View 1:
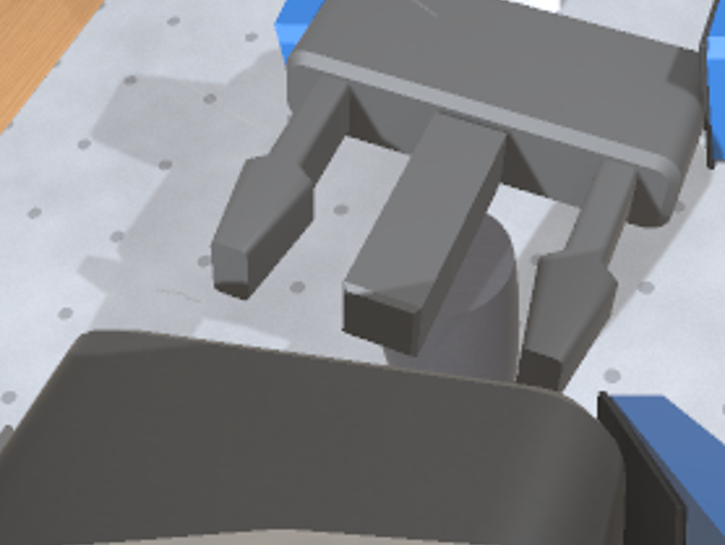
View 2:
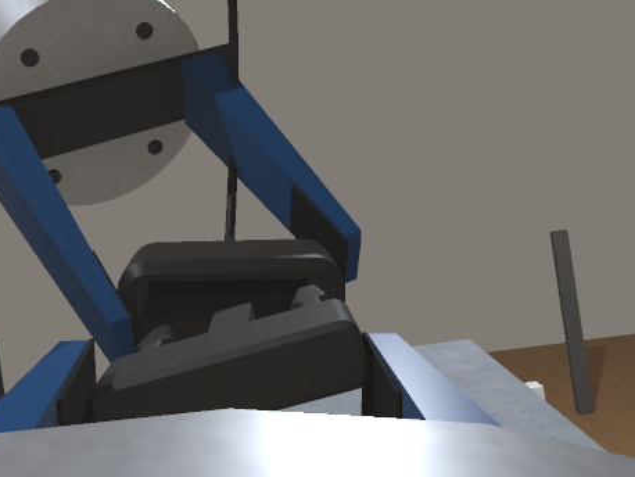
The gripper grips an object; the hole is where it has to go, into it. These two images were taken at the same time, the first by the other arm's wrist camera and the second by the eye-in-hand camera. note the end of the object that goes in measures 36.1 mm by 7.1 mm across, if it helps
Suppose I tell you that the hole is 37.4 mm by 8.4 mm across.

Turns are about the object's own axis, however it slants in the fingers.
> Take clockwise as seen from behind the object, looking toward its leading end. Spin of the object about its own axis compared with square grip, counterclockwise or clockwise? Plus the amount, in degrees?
15 deg counterclockwise
